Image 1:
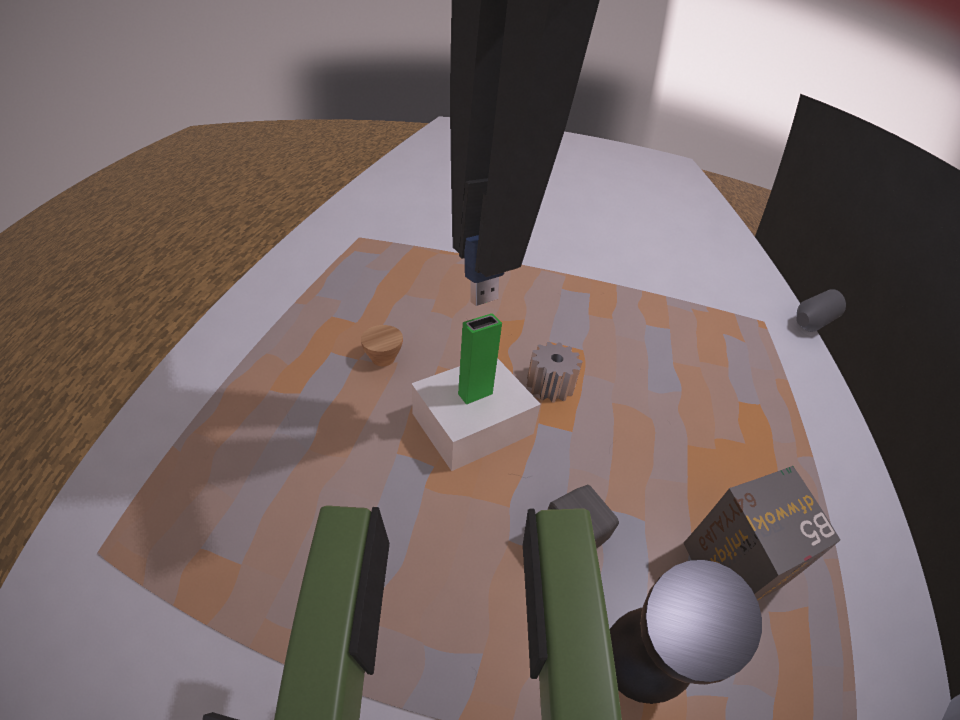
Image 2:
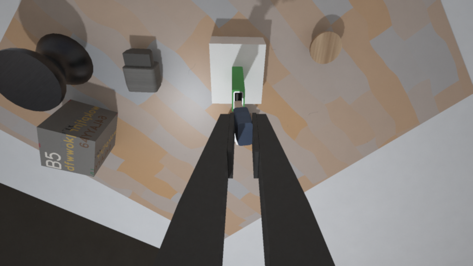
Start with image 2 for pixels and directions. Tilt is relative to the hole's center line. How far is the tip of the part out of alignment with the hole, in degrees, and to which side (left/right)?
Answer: 7 degrees, left
